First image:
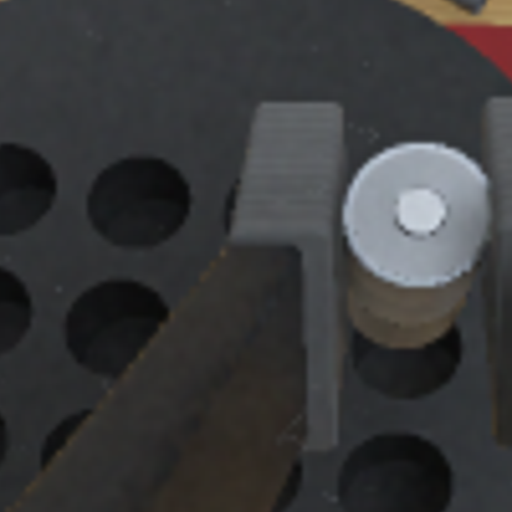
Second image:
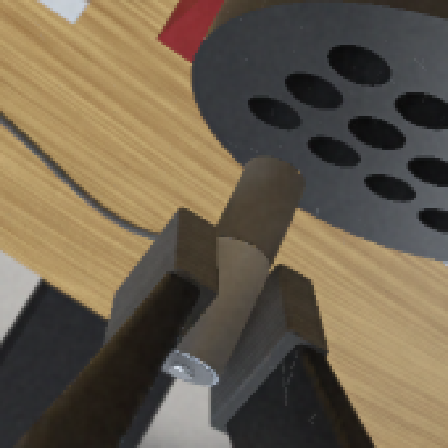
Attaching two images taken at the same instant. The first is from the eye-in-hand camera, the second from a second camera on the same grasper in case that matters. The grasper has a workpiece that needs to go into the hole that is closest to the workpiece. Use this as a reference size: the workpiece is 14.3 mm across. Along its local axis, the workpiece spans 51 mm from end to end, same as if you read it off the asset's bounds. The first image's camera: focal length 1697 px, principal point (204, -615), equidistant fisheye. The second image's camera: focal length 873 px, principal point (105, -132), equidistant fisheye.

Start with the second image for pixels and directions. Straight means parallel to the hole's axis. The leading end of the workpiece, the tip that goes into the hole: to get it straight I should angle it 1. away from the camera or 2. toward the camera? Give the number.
2
